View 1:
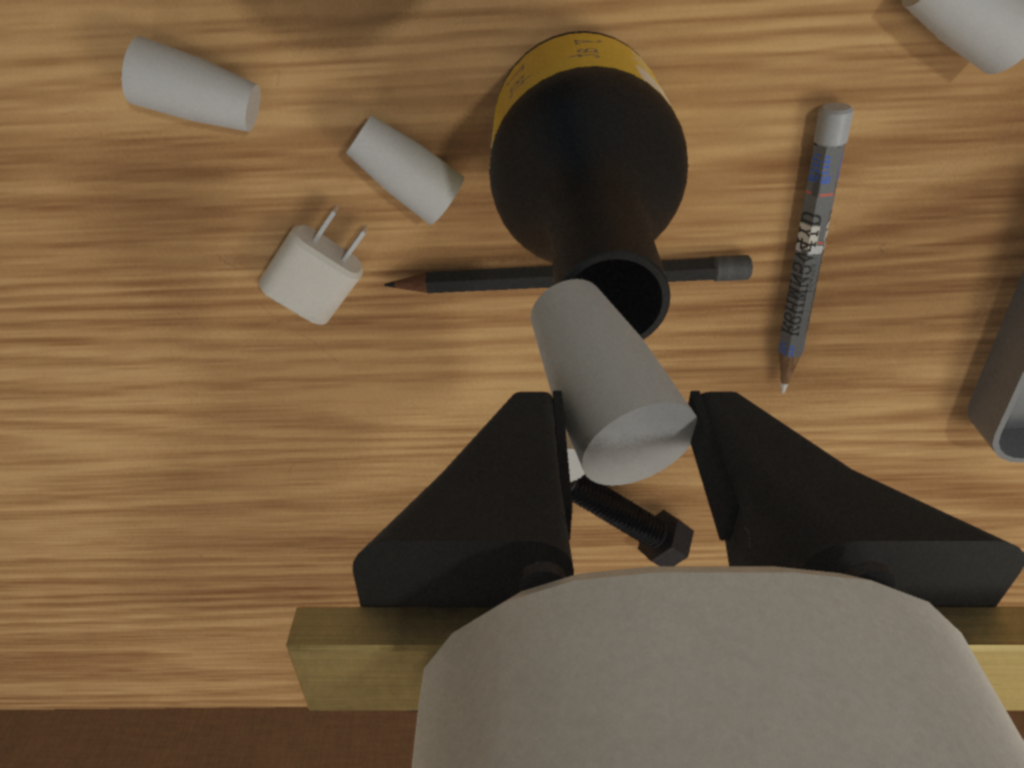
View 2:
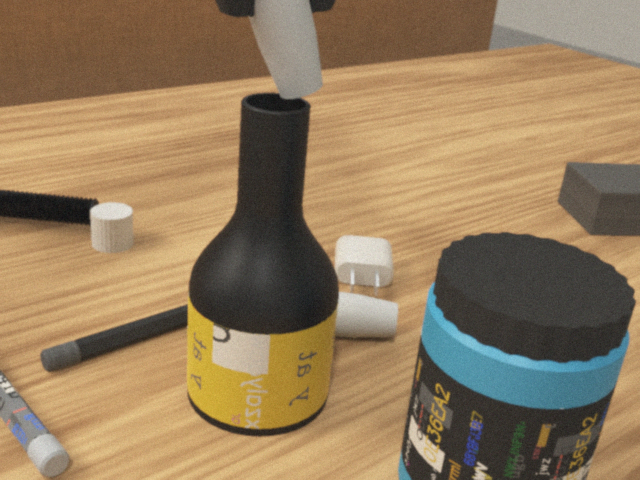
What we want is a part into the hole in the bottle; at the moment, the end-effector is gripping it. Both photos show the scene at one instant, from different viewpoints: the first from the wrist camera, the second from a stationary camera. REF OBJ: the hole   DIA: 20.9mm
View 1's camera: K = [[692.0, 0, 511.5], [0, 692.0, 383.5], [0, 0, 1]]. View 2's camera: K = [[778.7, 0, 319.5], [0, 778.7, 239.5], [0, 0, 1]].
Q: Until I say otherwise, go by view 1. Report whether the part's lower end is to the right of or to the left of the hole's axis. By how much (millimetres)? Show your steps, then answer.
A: Tip at (566, 309), hole at (612, 303)
Gap along the axis ≈ 3.7 mm
Pushed straight in, it lands at (565, 300)
Its miss has a component of 46.4 px left
Scale that way ≈ 4.77 px/mm
Offset = 46.4 / 4.77 = 9.7 mm
Answer: left, 9.7 mm
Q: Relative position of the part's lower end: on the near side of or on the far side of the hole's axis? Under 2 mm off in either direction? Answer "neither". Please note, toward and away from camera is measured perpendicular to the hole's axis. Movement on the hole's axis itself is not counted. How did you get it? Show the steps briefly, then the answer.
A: View 1: tip at (566, 309), hole at (612, 303)
View 2: tip at (301, 89), hole at (276, 102)
Let g be the gap along the axis, d the offset away from view 1's camera, and s the offset to the right in view 1
s ≈ -9.7 mm
In view 1 it looks -0.7 mm out along the axis: 0.53 g + 0.85 d + 0.05 s = -0.7
In view 2 it looks 5.0 mm out along the axis: 0.96 g + 0.2 d - 0.2 s = 5.0
Solving: g = 3.7 mm, d = -2.6 mm
Answer: near side
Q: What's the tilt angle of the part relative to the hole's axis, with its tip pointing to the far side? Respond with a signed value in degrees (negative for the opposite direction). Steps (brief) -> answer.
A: If it were straight, the part would be seen about 32° from end-on
It's seen about 45° from end-on
Its tail end leans 45 - 32 = 13° to the far side, so its tip points to the near side
Answer: -13
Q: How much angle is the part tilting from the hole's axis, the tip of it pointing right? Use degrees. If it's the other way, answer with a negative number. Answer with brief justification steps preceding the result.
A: Tip at (566, 309)
30 mm back along its center line: (623, 415)
If it were straight, that would be at (574, 401)
The difference has a component of 46.4 px right
At about 5.74 px/mm, that's 46.4 / 5.74 = 8.1 mm
Its tail end leans asin(8.1 / 30) = 16° that way, so its tip points left
Answer: -16
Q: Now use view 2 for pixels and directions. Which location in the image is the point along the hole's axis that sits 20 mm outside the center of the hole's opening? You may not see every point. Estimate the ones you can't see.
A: (279, 44)
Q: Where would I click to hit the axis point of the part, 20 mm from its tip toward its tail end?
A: (286, 34)
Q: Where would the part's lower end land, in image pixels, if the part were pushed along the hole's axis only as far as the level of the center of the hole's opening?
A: (300, 99)
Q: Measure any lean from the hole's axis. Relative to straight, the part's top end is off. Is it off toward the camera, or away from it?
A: toward
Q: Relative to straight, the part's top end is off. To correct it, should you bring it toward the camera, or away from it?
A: away
